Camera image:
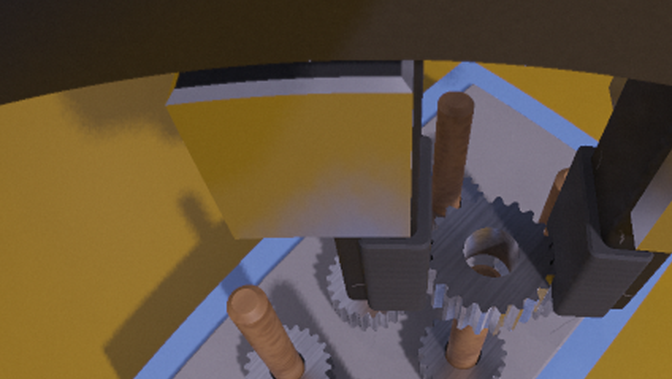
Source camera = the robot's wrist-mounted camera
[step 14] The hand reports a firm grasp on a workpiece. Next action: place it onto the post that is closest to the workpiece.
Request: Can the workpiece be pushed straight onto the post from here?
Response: Yes. It's lined up and straight, so guide it straight on.

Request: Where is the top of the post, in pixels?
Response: (483, 280)

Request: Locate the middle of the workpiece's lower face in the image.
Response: (484, 277)

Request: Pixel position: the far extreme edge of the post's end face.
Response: (486, 268)

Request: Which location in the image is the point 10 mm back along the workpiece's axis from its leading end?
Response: (491, 254)

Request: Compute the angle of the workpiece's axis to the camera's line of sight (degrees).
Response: 26

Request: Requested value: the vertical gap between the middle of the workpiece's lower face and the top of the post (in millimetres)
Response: 2.3

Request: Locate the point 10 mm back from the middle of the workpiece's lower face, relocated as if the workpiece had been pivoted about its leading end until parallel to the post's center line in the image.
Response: (491, 254)

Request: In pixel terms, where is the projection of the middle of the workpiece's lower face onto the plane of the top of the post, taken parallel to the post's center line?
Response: (483, 282)

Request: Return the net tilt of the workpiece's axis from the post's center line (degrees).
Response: 0
